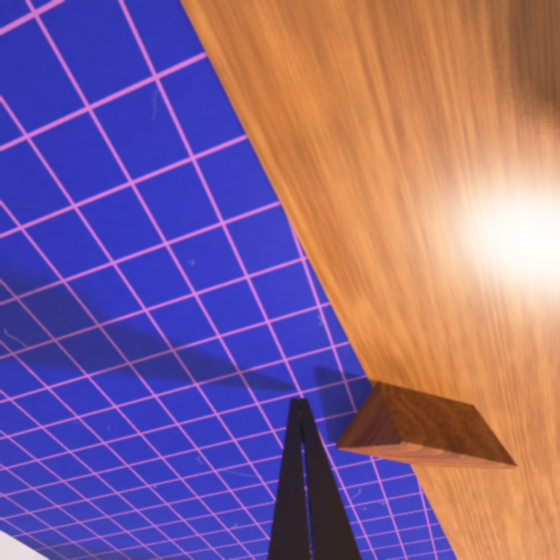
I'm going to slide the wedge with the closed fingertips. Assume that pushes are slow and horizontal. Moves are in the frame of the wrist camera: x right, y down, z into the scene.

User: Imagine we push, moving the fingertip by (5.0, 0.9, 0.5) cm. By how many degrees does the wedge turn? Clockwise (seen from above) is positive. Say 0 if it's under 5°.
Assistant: 7
